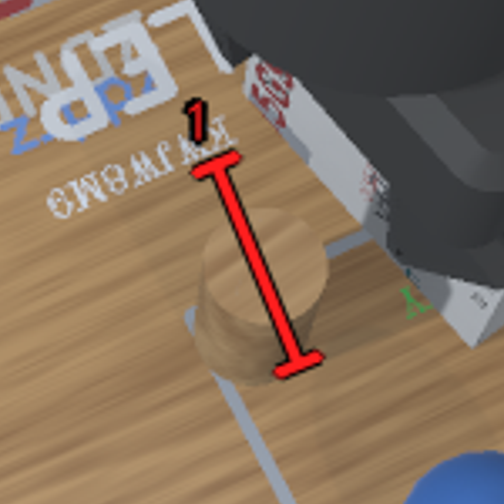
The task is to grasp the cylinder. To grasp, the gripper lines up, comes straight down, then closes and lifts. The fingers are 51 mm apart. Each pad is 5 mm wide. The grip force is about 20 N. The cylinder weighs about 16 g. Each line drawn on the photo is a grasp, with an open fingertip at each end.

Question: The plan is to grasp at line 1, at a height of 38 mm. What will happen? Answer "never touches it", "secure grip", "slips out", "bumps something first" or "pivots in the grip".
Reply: secure grip
